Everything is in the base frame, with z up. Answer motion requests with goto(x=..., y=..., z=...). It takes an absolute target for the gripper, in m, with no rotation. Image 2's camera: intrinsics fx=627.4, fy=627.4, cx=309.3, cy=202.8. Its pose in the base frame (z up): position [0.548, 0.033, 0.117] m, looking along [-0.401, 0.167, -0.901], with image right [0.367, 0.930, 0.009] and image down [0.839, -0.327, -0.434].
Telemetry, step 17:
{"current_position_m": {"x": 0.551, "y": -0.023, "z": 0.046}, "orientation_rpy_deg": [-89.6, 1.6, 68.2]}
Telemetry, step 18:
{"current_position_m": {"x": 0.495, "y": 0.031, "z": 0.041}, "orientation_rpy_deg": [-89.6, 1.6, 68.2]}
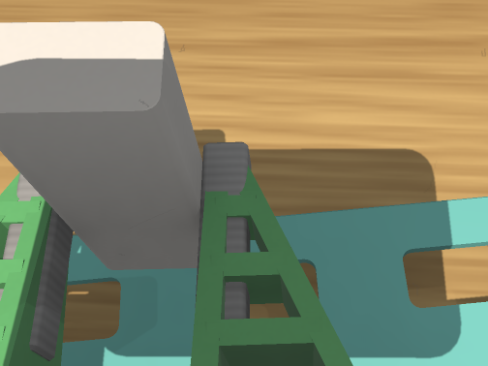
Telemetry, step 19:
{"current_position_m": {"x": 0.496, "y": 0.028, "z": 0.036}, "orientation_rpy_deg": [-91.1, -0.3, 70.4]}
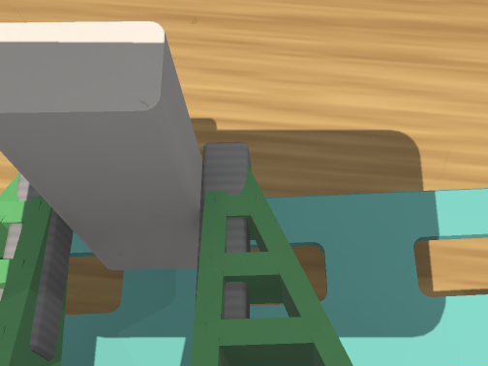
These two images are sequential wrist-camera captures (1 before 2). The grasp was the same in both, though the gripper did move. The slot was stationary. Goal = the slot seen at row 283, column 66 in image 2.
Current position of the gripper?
{"x": 0.496, "y": 0.028, "z": 0.036}
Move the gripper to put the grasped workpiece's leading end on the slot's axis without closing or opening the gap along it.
goto(x=0.494, y=0.009, z=0.036)
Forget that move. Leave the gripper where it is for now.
goto(x=0.496, y=0.028, z=0.036)
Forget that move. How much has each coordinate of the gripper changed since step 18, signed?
{"x": 0.001, "y": -0.003, "z": -0.005}
